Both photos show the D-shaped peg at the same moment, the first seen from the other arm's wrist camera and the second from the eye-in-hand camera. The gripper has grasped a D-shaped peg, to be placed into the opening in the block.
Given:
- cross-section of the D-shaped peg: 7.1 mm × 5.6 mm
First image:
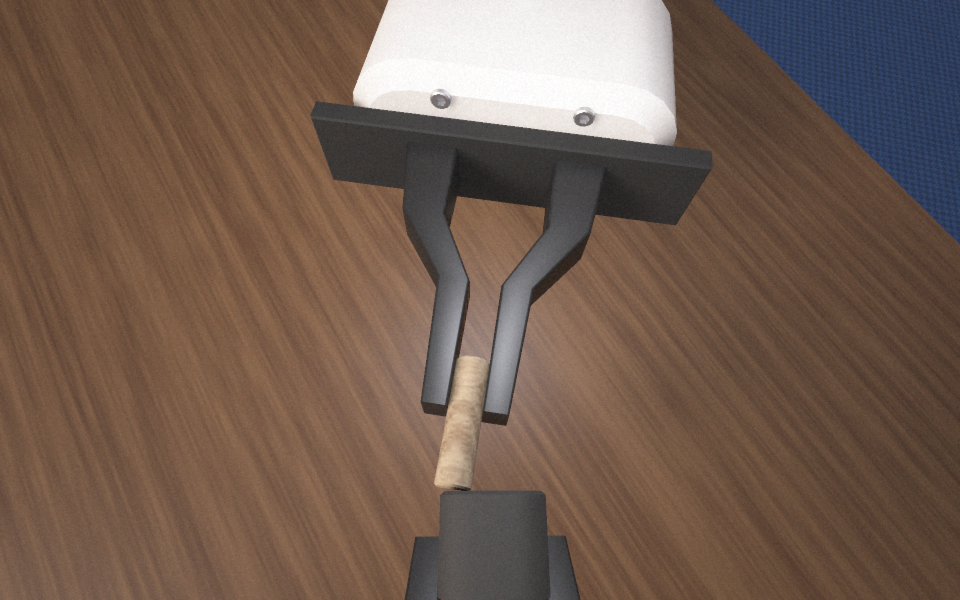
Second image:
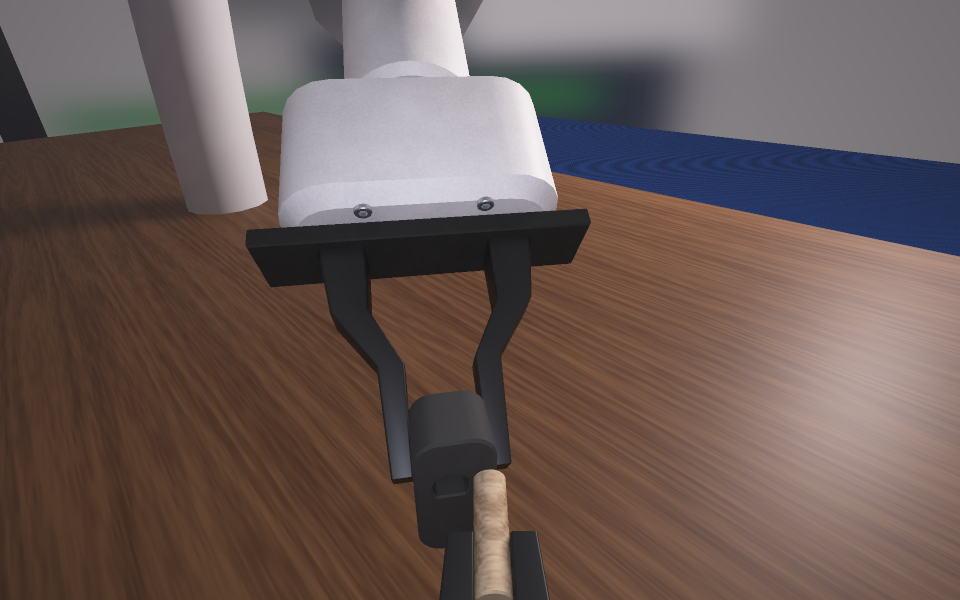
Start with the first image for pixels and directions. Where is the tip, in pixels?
(452, 488)
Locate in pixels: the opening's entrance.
(497, 492)
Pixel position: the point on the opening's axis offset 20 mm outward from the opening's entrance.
(495, 388)
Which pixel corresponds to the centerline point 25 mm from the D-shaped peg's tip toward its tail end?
(472, 363)
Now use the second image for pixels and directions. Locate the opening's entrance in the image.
(451, 488)
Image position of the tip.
(489, 478)
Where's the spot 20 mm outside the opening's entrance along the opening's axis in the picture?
(463, 575)
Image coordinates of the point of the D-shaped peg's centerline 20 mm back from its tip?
(492, 570)
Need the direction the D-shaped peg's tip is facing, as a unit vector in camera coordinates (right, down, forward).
[-0.02, -0.57, 0.82]
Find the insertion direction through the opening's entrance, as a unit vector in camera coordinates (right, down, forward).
[-0.17, -0.50, 0.85]
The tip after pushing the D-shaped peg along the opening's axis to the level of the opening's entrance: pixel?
(488, 475)
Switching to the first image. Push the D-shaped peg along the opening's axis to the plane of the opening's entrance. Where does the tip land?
(452, 492)
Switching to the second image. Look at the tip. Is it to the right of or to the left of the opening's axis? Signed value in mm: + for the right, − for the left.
+8.7
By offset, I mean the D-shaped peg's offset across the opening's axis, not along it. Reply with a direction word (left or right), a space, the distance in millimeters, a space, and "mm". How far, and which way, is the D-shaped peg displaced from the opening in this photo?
right 8.7 mm
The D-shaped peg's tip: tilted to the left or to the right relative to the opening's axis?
right
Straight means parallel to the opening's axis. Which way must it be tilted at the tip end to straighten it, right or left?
left
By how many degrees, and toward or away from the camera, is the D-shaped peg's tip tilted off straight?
4 degrees, toward the camera.
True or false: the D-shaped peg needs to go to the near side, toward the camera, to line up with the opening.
False
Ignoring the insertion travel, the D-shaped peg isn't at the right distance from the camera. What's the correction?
Move it farther from the camera.
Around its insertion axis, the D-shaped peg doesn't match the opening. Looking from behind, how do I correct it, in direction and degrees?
Counter-clockwise by 8°
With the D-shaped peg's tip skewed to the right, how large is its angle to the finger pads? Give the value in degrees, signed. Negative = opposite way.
0
